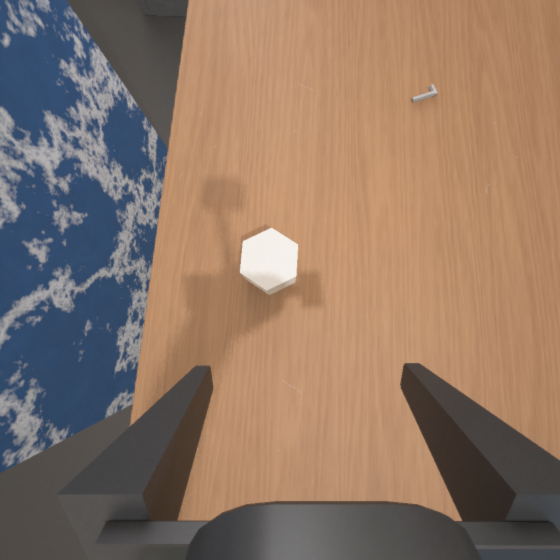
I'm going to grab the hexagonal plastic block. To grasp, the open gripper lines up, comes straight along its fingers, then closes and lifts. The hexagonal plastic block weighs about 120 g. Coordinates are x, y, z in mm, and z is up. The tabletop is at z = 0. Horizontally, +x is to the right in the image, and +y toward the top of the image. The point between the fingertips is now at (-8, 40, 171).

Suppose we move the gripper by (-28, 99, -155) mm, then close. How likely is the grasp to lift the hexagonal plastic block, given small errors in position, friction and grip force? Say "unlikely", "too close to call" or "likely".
likely

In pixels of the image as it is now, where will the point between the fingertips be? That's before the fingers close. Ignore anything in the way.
(271, 261)
